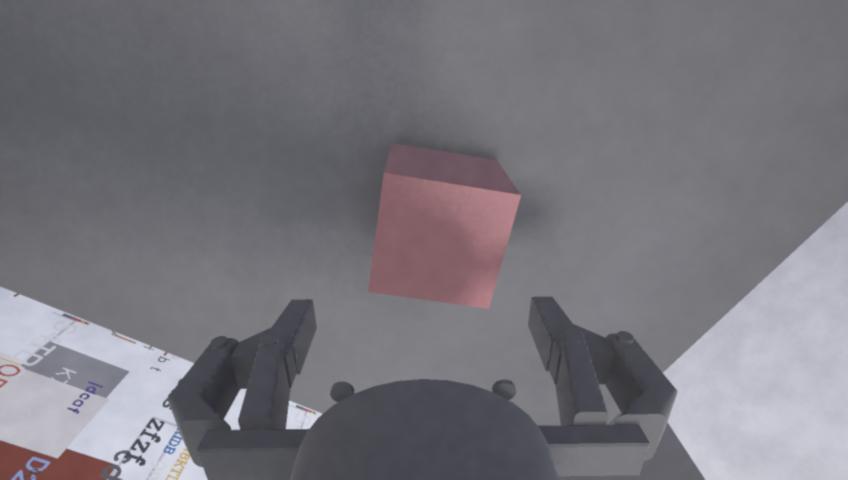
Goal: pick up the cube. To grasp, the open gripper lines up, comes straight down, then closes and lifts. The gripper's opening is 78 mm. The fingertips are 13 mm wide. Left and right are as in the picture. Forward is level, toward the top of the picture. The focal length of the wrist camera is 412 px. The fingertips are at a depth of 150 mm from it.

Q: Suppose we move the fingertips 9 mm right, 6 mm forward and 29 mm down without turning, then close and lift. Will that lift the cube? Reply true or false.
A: true

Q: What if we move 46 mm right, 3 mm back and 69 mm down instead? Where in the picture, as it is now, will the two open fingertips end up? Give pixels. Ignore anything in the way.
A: [435, 239] and [585, 237]

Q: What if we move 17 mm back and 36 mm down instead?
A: [337, 298] and [506, 296]

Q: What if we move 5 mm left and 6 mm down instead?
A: [306, 304] and [513, 302]

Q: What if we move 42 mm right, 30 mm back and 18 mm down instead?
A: [429, 344] and [608, 342]
